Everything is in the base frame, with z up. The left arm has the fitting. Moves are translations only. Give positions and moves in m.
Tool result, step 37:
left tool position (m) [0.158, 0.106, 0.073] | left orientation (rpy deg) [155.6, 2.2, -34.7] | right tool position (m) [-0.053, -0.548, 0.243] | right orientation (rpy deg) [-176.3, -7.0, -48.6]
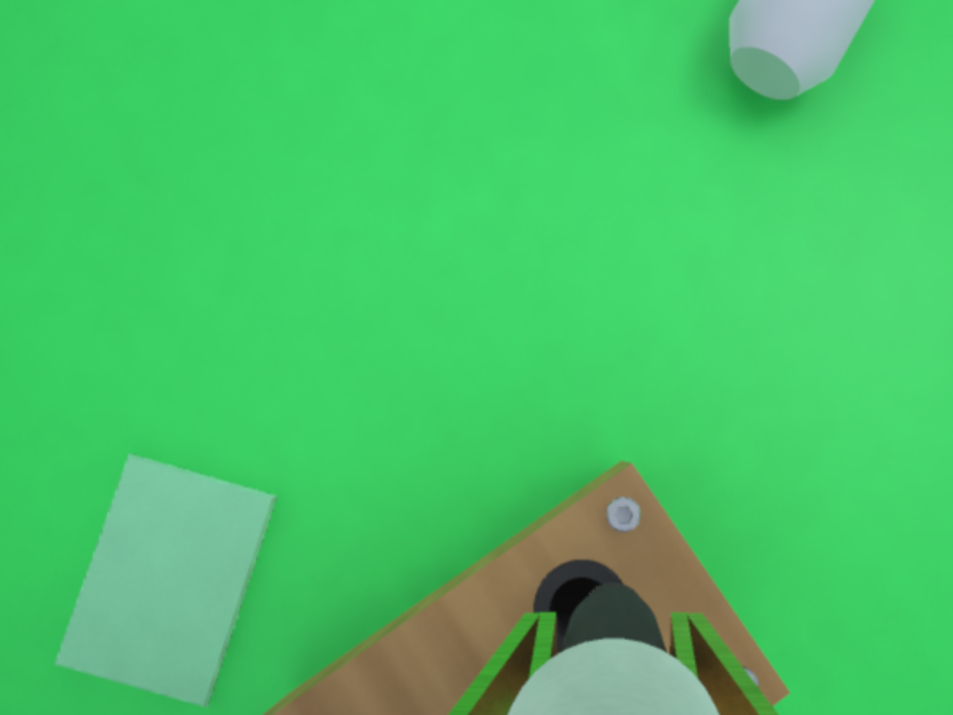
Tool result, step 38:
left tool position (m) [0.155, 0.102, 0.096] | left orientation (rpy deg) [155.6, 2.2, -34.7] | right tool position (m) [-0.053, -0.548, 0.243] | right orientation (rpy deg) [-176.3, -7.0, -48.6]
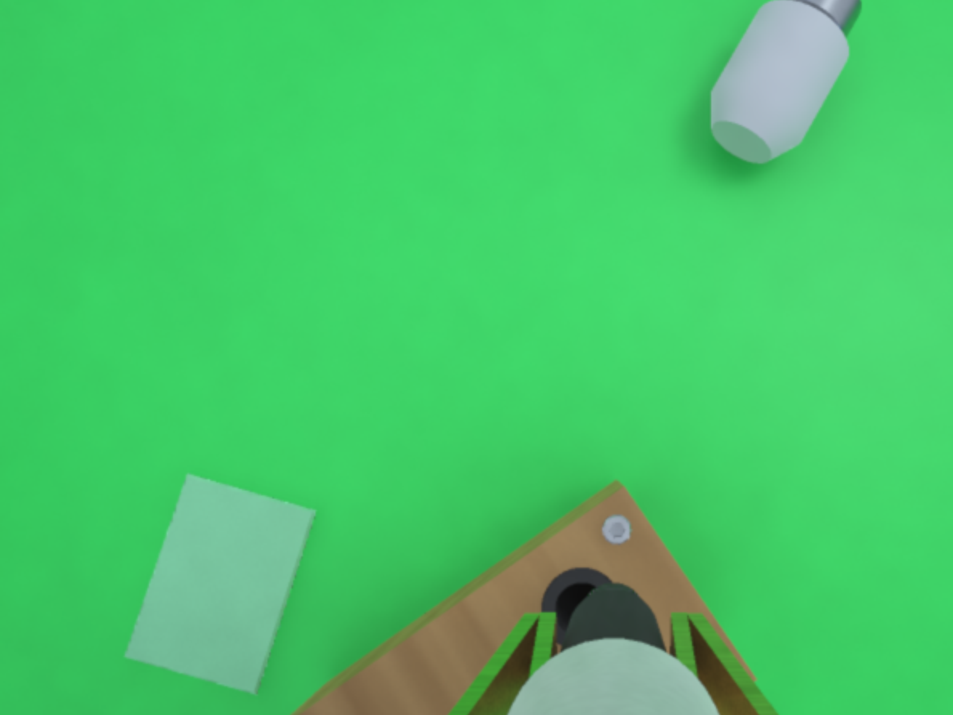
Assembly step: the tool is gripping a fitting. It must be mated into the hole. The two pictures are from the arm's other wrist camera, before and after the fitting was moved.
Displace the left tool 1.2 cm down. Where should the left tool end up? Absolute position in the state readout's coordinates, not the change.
[0.155, 0.102, 0.084]
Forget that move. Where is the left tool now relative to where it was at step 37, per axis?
[-0.003, -0.004, 0.023]
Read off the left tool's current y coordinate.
0.102
